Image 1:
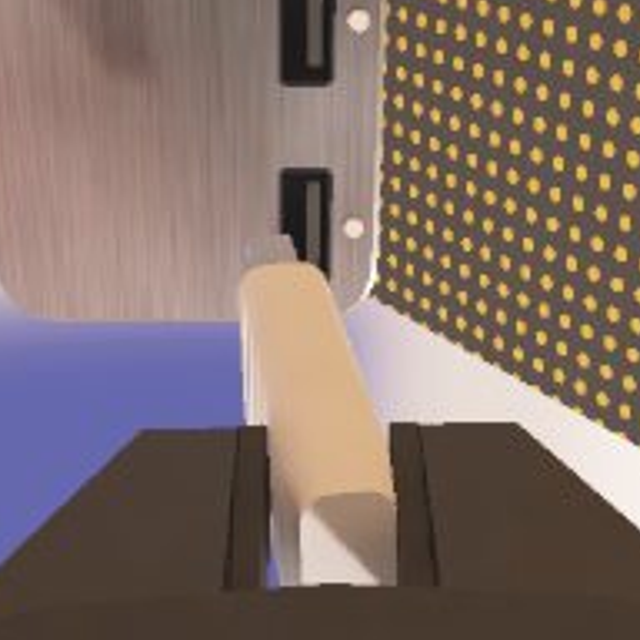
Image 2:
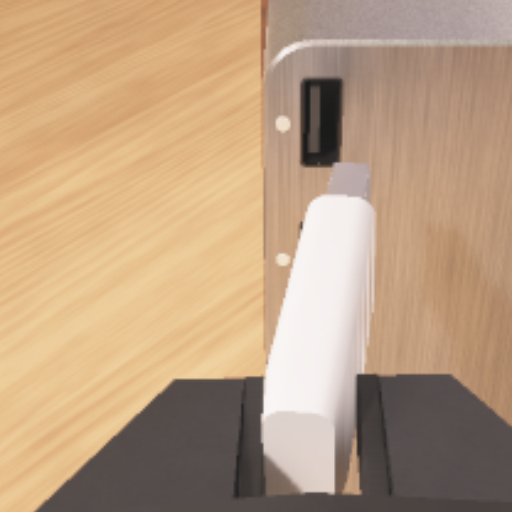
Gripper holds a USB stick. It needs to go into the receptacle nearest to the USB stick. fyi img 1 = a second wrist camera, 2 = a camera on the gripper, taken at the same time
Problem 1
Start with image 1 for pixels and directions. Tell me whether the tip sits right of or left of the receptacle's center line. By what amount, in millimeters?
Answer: left, 3.5 mm
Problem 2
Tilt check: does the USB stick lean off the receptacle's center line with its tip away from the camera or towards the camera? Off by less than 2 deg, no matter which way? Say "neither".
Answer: neither
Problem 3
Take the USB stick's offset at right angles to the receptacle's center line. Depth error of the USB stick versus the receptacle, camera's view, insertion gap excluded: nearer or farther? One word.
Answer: nearer
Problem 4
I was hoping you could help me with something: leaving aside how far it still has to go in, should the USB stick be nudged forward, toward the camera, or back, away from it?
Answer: back
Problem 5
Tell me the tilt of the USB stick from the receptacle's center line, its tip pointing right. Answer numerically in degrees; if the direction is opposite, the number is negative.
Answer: -8
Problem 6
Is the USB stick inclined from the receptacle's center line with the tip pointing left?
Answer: yes
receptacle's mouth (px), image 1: (305, 227)
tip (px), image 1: (268, 293)
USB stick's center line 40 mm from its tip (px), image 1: (331, 518)
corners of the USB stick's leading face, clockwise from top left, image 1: (242, 236), (290, 233), (293, 348), (248, 352)
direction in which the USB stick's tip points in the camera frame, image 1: [-0.11, -0.51, 0.85]
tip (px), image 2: (351, 206)
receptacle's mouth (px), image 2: (321, 123)
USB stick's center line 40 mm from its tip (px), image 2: (310, 414)
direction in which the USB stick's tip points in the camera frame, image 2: [0.16, -0.65, 0.74]
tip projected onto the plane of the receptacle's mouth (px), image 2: (346, 131)
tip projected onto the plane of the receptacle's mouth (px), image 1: (272, 216)
